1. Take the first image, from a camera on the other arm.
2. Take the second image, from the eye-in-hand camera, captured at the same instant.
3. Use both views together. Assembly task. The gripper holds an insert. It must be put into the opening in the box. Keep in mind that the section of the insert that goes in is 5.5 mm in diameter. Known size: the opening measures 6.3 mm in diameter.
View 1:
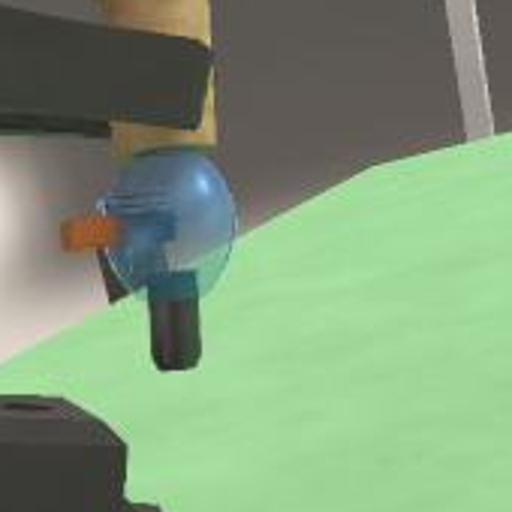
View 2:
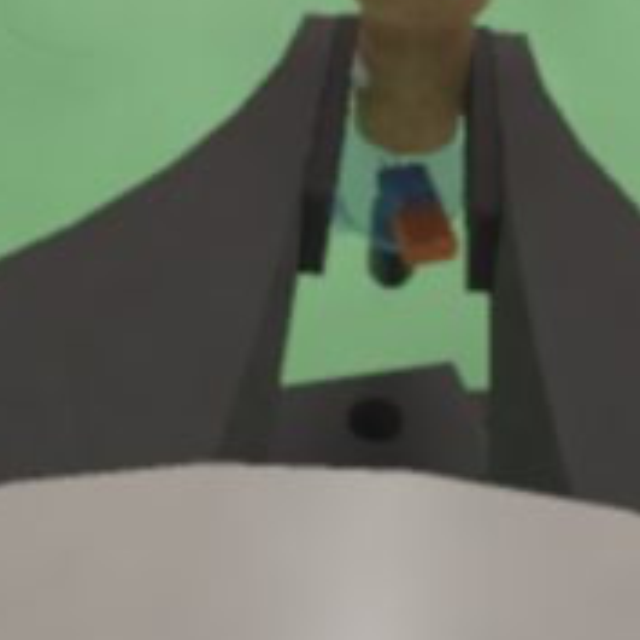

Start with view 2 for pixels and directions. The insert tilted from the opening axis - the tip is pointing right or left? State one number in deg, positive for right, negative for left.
0
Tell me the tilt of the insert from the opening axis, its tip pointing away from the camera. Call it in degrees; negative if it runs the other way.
8
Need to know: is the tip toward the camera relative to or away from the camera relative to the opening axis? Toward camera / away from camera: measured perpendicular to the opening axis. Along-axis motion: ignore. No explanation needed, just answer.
Away
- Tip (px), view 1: [177, 369]
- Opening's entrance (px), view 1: [26, 407]
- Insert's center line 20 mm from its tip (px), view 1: [165, 183]
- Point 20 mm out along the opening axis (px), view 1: [35, 229]
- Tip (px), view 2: [390, 275]
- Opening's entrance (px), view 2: [375, 419]
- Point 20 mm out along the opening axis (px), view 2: [391, 268]
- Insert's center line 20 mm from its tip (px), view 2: [404, 143]
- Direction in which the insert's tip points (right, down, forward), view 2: [-0.04, 0.77, 0.64]
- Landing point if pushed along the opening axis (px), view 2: [386, 312]
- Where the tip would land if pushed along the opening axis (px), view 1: [173, 417]
